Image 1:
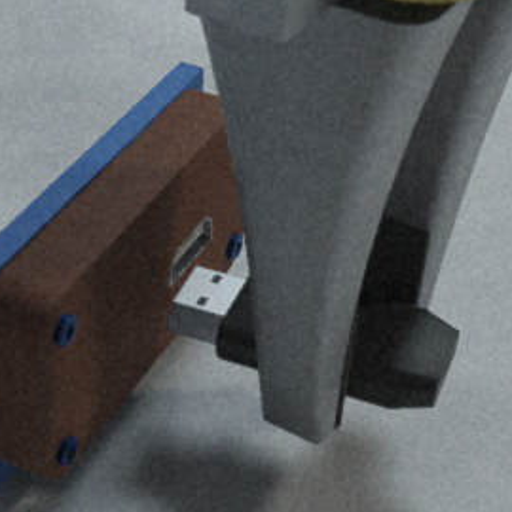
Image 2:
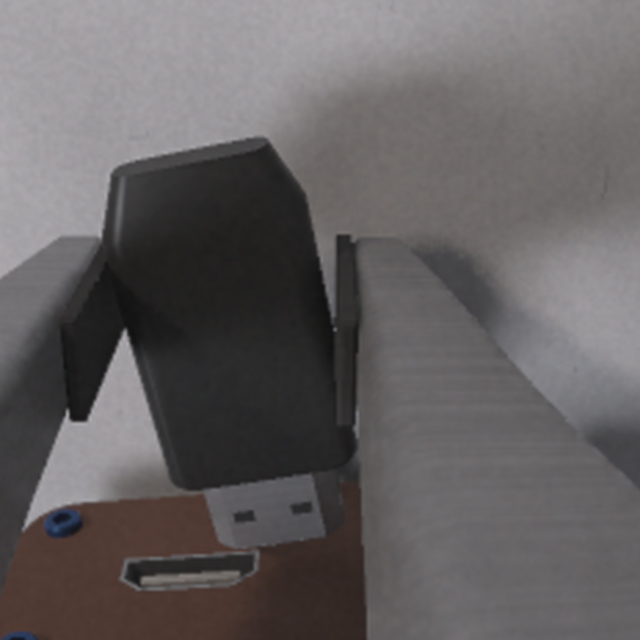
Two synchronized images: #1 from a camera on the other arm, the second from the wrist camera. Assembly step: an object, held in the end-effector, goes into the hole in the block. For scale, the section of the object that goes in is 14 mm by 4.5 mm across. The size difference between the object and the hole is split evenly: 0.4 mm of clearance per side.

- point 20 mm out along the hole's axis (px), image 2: (155, 417)
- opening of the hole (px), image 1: (191, 247)

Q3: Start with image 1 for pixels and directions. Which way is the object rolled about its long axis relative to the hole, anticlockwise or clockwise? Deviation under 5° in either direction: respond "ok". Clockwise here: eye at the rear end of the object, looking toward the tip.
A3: ok

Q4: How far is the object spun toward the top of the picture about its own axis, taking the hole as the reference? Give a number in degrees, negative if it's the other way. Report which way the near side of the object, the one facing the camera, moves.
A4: 0
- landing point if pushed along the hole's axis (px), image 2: (286, 561)

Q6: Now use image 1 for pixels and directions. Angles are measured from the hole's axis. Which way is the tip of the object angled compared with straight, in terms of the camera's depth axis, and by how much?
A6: Toward the camera, 4°

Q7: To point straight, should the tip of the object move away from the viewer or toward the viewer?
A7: away
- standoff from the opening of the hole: 4.0 mm
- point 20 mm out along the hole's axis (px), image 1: (303, 284)
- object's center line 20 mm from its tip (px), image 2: (241, 371)
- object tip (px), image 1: (183, 294)
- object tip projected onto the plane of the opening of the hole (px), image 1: (160, 286)
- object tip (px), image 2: (282, 532)
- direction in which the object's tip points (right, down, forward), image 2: [0.19, 0.91, 0.37]

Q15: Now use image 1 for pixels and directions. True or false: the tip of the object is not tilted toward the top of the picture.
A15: True

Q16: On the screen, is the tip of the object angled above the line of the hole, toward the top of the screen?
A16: No

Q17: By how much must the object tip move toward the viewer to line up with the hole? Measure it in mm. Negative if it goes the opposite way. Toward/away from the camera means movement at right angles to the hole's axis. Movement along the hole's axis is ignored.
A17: -8.1

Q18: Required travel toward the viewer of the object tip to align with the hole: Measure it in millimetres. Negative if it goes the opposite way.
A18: -8.1
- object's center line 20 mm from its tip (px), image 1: (303, 328)
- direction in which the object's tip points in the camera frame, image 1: [-0.92, -0.27, 0.28]
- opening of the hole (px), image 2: (188, 571)

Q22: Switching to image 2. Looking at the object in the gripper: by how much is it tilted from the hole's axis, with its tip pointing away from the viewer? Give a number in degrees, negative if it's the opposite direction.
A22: -1

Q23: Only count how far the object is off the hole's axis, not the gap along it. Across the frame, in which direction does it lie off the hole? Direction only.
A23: right

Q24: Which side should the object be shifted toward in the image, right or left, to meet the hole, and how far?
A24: Left, 10.9 mm
